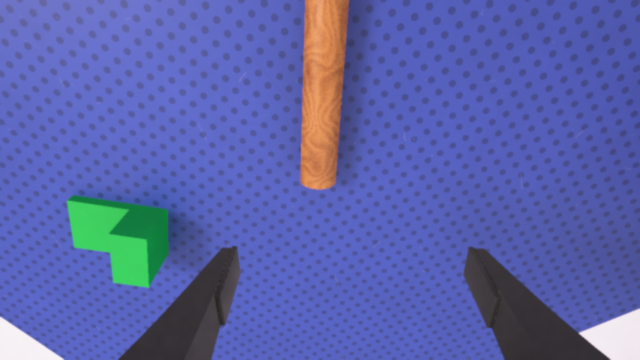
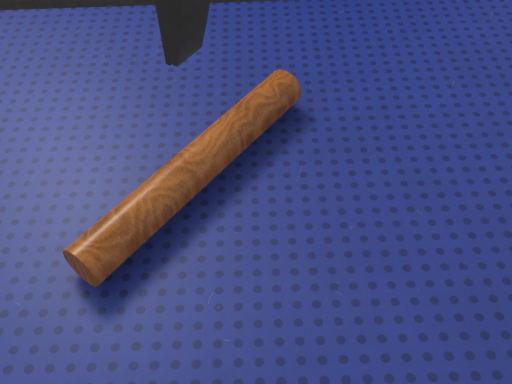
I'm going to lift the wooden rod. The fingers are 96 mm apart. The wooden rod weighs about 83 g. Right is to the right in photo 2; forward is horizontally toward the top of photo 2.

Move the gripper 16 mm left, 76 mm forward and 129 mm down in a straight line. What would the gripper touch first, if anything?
Nothing
